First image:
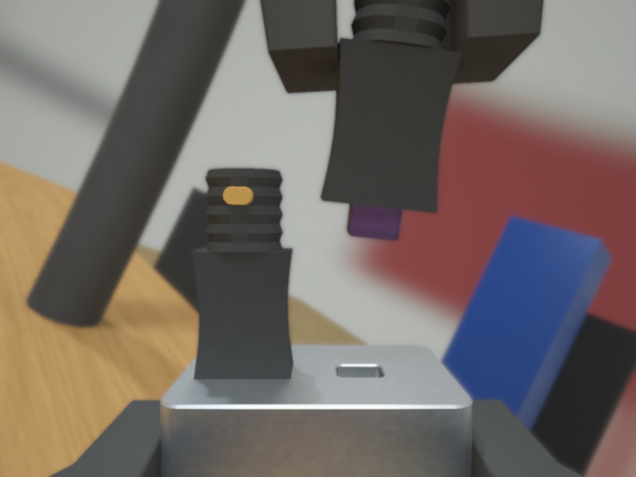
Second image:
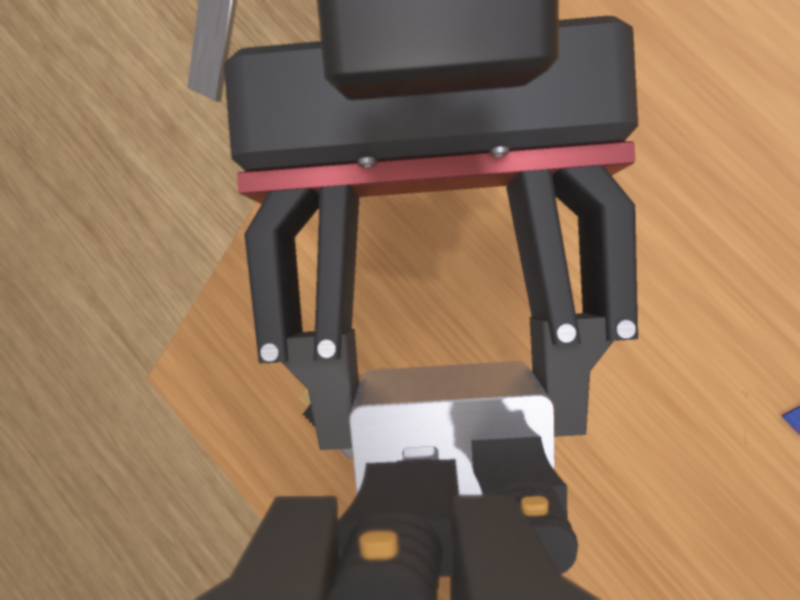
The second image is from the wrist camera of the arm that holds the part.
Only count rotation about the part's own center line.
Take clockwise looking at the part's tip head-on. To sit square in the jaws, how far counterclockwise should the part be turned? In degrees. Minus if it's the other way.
+6
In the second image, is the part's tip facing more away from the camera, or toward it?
away
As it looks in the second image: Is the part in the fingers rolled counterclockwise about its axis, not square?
yes
